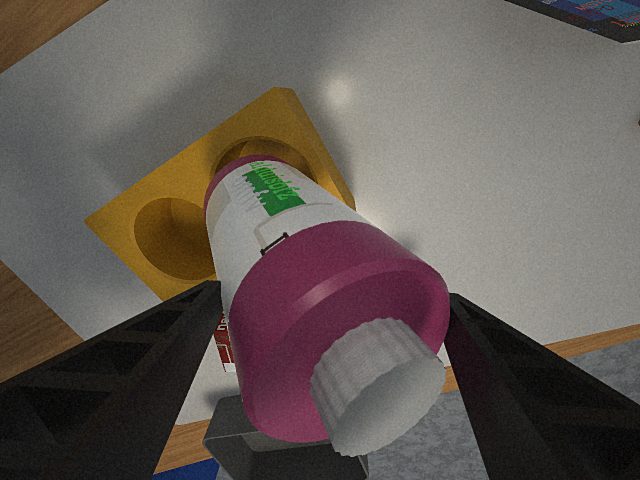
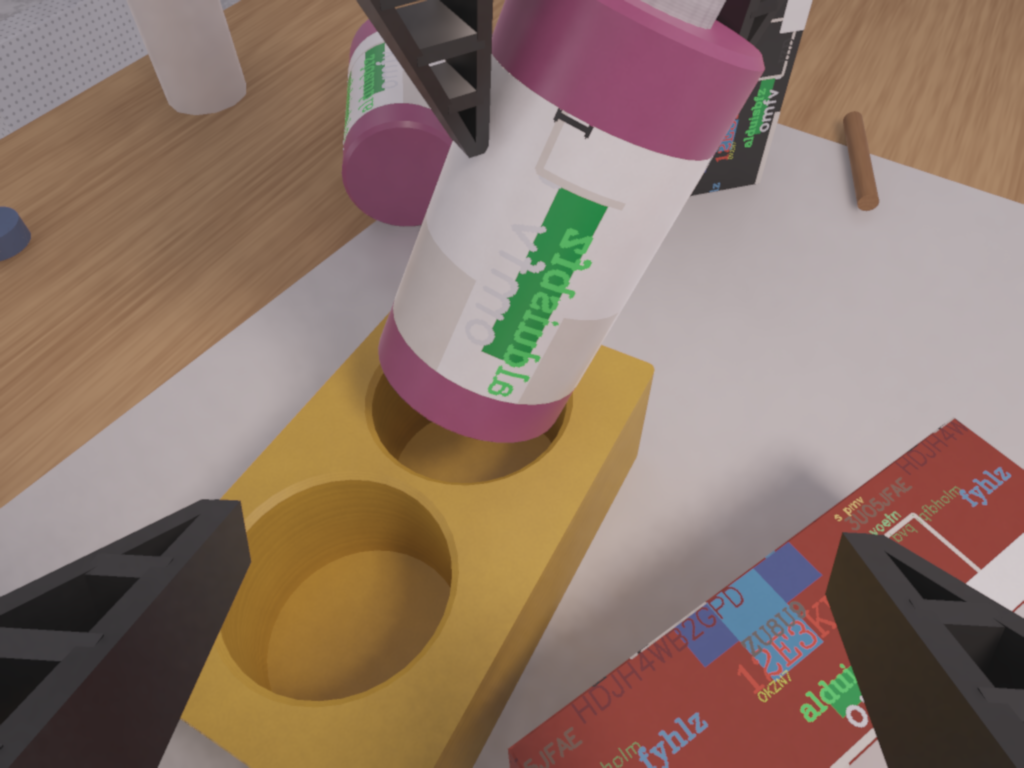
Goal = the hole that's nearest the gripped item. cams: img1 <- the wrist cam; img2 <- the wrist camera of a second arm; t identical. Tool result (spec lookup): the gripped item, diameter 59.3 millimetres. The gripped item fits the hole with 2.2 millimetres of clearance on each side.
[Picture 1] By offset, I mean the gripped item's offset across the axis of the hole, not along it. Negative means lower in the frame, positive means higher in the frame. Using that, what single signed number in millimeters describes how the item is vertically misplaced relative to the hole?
-2.9 mm
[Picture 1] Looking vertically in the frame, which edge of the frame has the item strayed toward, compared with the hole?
The bottom edge
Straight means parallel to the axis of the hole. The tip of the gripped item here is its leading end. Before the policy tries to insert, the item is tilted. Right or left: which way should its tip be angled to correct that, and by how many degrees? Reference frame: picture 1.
Right, 27 degrees
